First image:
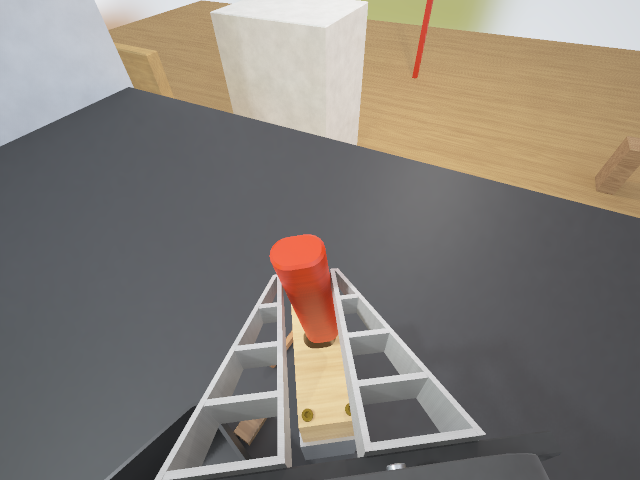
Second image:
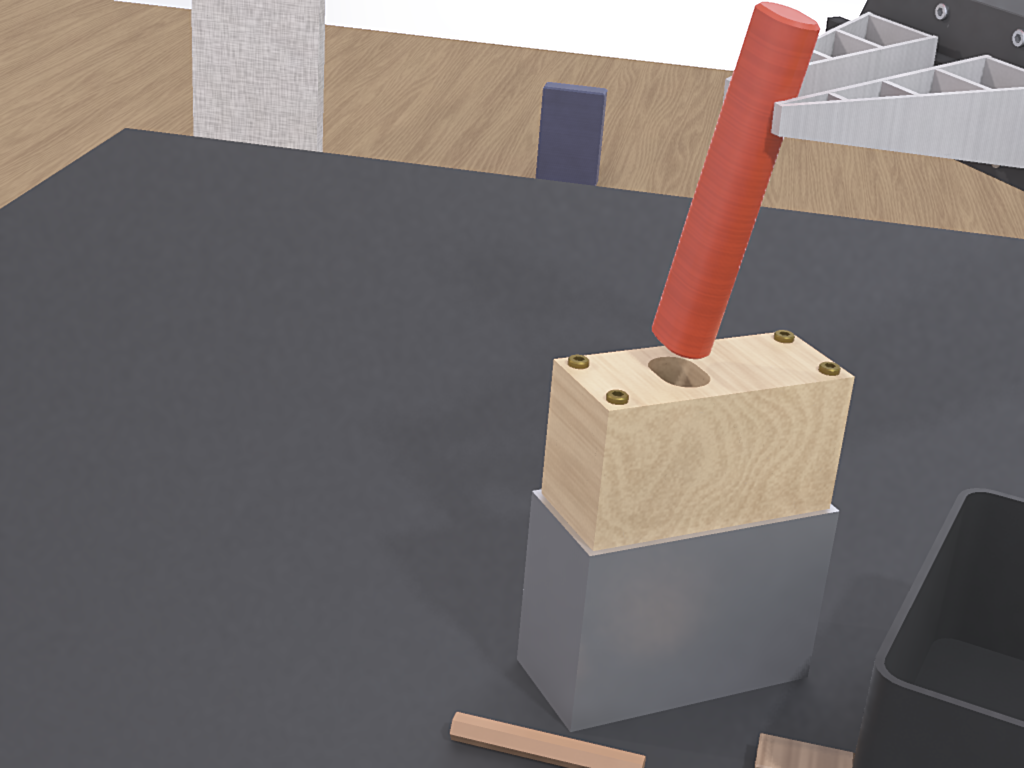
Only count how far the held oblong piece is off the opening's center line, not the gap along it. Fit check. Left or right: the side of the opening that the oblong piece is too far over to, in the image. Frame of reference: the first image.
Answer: Right

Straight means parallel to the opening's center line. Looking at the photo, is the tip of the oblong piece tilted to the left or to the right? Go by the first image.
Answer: To the right.

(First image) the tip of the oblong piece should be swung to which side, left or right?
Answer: left

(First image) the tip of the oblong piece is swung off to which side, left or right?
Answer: right

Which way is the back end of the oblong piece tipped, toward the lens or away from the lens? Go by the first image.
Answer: Toward the lens

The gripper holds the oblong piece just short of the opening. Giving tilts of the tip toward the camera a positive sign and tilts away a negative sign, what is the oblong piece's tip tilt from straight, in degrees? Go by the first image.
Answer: -8°

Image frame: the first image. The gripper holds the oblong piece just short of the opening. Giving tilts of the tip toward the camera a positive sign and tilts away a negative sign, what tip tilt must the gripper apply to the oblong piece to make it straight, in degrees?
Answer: +8°
